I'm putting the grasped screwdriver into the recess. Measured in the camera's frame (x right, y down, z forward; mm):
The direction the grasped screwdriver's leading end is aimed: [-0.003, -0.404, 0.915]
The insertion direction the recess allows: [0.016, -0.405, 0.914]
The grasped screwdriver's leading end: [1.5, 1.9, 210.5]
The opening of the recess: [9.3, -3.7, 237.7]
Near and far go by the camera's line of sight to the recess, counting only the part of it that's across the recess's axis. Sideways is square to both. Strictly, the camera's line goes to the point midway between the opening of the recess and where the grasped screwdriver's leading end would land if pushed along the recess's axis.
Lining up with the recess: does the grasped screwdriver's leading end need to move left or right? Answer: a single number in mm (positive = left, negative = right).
-7

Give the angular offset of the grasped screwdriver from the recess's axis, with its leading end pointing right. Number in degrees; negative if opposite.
-1

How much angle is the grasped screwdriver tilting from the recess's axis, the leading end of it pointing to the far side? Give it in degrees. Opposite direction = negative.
0

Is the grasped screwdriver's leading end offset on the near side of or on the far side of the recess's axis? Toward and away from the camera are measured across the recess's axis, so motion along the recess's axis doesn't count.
Near side
